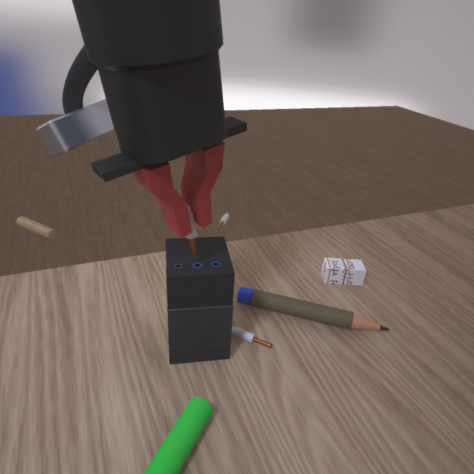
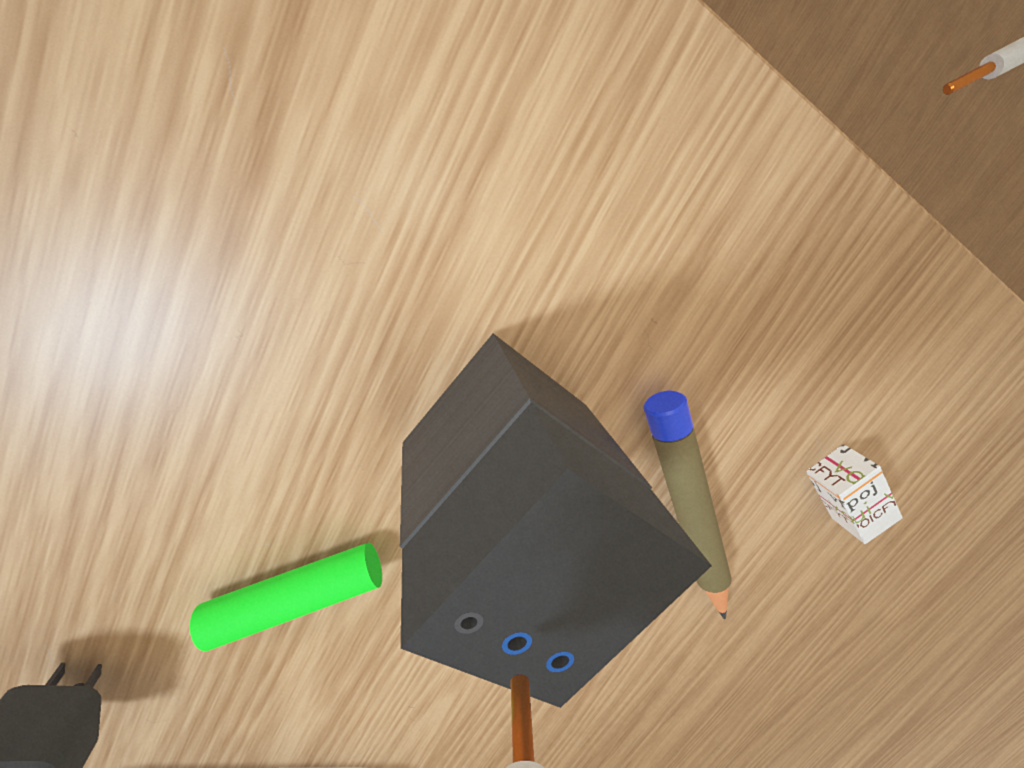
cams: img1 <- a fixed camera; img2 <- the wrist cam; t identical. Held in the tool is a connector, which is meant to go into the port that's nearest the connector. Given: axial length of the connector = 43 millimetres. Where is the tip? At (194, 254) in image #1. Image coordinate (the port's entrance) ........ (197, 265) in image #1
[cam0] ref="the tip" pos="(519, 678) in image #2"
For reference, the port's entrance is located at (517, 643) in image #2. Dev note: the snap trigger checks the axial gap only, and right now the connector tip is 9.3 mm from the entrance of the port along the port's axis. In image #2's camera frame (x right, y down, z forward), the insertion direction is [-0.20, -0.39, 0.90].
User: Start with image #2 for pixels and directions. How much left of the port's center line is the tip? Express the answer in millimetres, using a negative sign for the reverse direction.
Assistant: 1.1

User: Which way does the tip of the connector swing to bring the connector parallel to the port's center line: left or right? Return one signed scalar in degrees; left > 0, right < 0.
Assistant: 10

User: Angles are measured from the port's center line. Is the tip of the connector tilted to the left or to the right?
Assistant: The tip is tilted to the right.

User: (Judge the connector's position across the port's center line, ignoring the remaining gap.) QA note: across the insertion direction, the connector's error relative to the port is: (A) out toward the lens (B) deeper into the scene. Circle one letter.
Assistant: A
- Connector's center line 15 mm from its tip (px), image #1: (191, 239)
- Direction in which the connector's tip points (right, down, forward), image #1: [0.07, 0.80, 0.60]
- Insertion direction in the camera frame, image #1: [-0.06, 0.86, 0.50]
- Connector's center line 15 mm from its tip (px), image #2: (523, 756)
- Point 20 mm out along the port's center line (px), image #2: (538, 735)
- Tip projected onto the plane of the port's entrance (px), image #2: (511, 640)
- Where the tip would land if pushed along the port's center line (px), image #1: (194, 265)

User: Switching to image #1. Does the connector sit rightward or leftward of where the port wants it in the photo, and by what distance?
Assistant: Leftward, 2.1 mm

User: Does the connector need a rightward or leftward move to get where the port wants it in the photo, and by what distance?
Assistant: Rightward, 2.1 mm

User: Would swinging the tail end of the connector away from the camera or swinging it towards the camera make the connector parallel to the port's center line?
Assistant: Away
